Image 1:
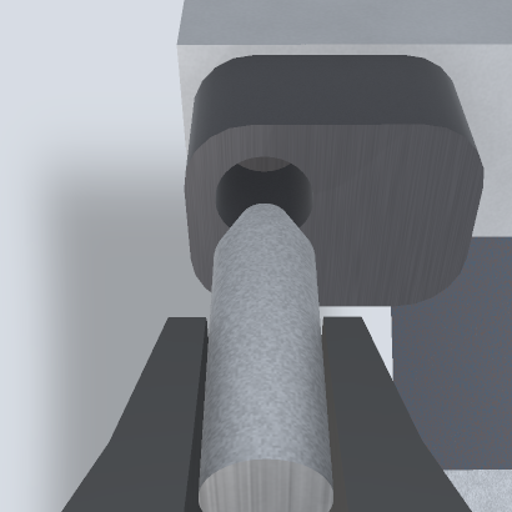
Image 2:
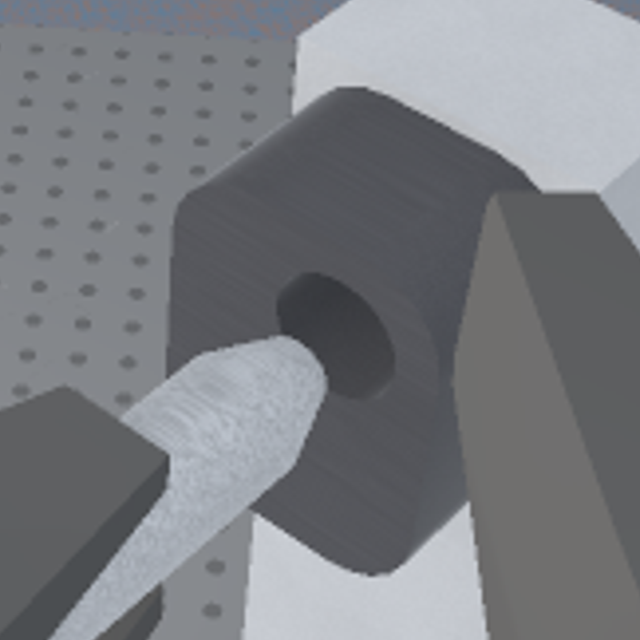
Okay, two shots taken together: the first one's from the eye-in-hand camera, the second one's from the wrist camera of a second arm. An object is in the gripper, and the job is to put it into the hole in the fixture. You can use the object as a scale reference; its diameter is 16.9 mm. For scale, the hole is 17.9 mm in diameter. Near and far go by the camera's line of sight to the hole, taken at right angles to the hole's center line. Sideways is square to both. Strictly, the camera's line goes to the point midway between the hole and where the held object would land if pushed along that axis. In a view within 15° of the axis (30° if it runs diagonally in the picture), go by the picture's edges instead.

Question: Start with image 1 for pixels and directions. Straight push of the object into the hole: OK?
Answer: Yes. It's lined up and straight, so push it straight in.

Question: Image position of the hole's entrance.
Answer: (264, 200)

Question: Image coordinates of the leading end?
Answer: (264, 225)

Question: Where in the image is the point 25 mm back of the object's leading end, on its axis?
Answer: (264, 322)

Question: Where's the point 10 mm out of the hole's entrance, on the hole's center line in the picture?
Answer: (264, 233)

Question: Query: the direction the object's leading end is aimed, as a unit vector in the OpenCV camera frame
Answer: [-0.01, -0.73, 0.68]

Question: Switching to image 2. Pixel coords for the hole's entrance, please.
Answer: (335, 337)

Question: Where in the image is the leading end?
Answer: (295, 369)

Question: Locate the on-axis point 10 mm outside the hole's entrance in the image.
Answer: (282, 380)

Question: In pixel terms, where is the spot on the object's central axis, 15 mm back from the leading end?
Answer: (213, 437)

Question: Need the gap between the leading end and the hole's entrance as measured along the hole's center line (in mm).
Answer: 7.5

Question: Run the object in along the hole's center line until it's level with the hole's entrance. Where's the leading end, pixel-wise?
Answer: (334, 336)

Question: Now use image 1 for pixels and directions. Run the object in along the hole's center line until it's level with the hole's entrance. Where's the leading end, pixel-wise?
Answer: (264, 200)
